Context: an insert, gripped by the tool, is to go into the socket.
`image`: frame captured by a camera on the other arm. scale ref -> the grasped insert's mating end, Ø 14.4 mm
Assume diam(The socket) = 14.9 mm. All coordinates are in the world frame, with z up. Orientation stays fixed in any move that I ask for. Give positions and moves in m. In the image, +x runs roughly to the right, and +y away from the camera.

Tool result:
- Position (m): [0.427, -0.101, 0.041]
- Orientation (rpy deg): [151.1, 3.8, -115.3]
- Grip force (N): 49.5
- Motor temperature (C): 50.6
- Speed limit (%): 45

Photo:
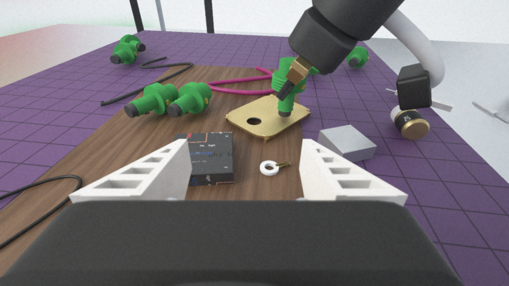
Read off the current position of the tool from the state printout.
[0.427, -0.101, 0.041]
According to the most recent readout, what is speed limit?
45%
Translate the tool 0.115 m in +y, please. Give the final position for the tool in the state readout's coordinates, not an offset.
[0.427, 0.014, 0.041]
